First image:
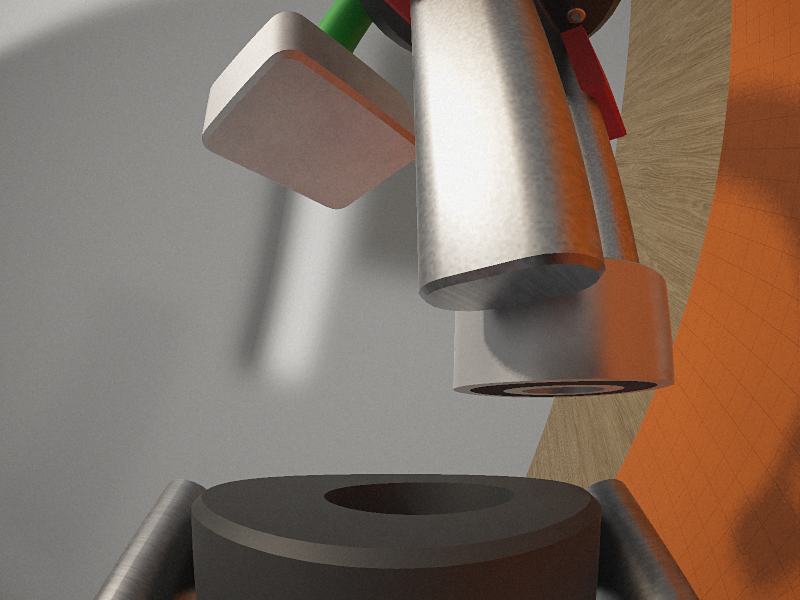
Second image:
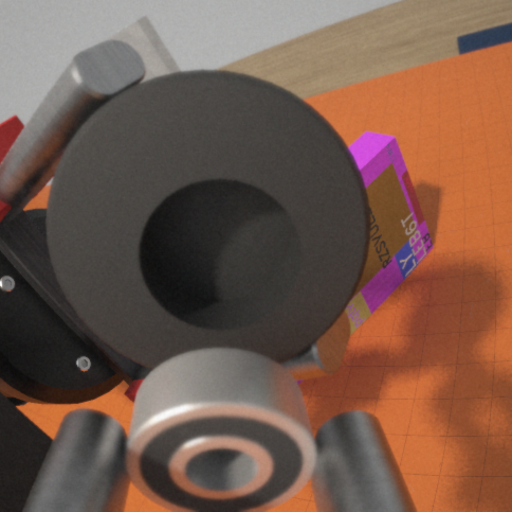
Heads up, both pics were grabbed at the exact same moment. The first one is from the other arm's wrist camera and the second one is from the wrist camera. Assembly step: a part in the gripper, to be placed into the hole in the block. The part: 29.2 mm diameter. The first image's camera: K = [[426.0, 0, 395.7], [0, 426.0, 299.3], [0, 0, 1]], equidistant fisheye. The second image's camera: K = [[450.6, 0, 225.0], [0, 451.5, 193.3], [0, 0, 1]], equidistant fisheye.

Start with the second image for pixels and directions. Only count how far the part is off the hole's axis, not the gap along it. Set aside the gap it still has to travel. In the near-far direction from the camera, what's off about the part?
It's too far from the camera.
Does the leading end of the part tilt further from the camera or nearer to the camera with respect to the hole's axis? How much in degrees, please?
nearer, 3 deg
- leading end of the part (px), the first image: [563, 390]
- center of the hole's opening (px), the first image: [419, 495]
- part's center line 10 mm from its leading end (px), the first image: [562, 315]
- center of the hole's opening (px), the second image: [219, 259]
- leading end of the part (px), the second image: [219, 414]
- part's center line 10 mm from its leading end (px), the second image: [220, 457]
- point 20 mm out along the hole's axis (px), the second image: [218, 313]
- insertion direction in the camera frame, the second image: [0.00, -0.24, 0.97]
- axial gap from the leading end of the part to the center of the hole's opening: 14.9 mm
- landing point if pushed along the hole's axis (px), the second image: [219, 365]
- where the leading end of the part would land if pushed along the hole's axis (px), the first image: [566, 503]
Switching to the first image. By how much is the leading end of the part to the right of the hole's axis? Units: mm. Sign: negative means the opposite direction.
+20.7
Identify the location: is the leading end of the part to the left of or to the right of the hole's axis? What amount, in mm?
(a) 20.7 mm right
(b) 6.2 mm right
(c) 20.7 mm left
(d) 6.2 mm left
a
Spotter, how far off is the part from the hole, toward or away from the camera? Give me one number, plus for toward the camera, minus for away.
+10.5 mm
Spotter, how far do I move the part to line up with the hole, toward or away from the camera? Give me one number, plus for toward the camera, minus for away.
-10.5 mm
